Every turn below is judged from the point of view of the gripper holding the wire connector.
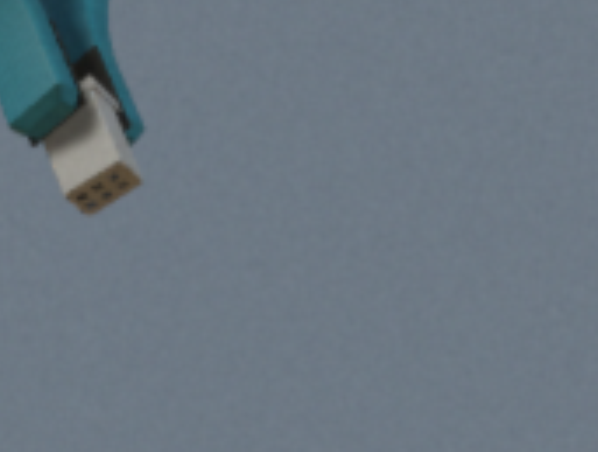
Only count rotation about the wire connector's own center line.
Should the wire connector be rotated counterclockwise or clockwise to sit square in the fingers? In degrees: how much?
12° clockwise
